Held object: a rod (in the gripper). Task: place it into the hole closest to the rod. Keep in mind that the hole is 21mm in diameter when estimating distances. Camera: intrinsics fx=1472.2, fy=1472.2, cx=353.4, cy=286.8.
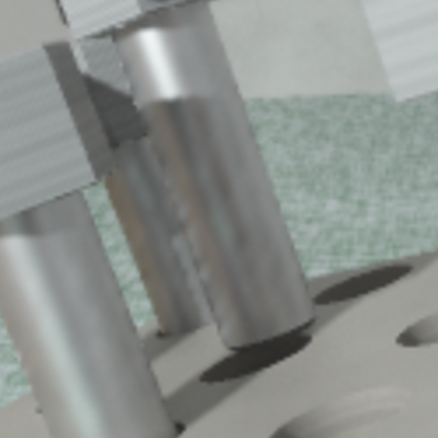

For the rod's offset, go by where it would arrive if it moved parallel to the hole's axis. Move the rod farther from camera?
No
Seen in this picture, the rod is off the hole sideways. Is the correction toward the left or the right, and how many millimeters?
Toward the left, 4.2 mm
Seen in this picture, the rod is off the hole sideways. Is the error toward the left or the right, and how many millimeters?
Toward the right, 4.2 mm
